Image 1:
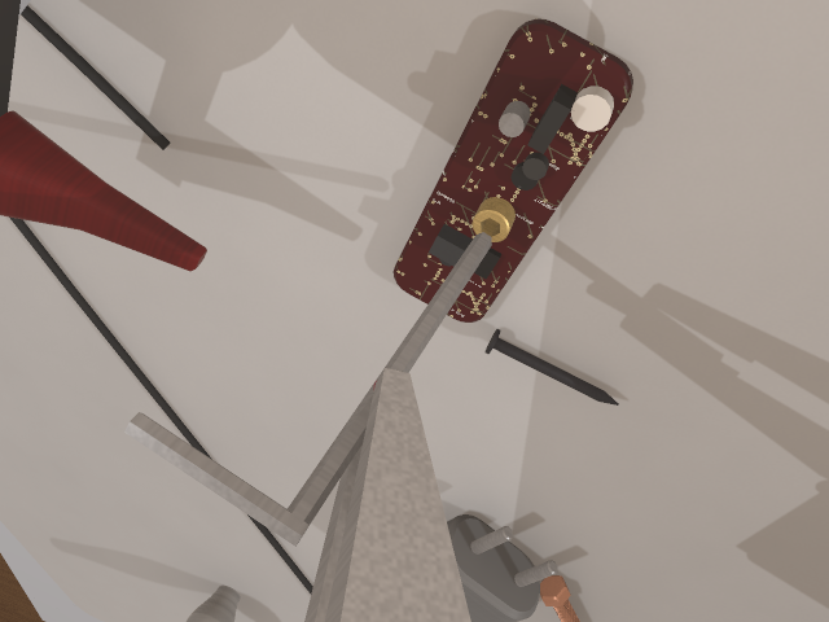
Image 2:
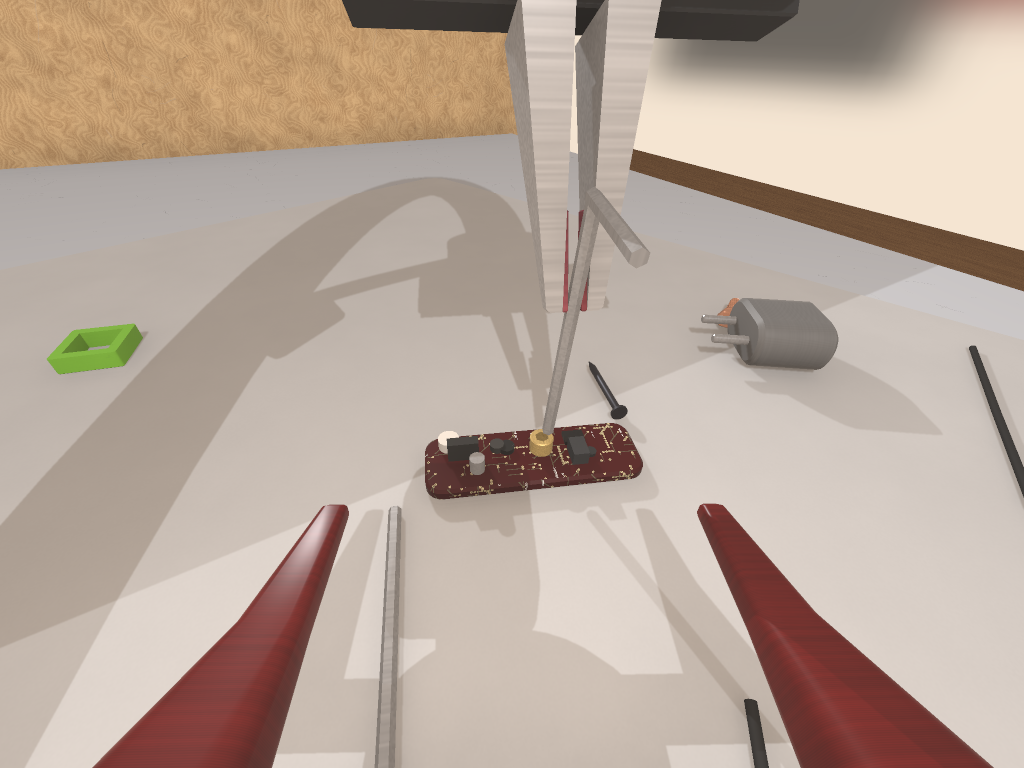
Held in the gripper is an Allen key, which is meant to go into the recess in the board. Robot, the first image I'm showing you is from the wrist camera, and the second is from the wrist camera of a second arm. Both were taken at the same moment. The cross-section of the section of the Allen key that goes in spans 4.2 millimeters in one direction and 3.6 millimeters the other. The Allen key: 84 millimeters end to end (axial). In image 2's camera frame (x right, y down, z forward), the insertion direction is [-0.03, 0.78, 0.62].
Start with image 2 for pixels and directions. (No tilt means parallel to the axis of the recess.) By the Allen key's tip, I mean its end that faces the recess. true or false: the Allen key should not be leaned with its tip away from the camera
true

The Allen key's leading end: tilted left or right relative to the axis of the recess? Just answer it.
left

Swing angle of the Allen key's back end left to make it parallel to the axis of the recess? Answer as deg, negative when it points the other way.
4

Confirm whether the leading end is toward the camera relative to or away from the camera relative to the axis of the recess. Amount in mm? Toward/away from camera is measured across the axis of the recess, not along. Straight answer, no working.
away, 0.6 mm

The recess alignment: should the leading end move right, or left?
left
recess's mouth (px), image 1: (490, 227)
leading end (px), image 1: (484, 239)
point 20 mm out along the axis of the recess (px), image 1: (465, 279)
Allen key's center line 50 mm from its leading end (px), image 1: (385, 386)
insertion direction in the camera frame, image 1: [0.34, -0.61, 0.72]
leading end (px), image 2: (547, 431)
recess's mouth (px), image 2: (541, 436)
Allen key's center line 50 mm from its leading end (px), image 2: (571, 315)
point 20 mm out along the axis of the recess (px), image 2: (545, 394)
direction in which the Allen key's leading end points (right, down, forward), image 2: [-0.08, 0.73, 0.68]
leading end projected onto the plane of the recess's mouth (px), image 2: (547, 435)
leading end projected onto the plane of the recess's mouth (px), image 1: (487, 233)
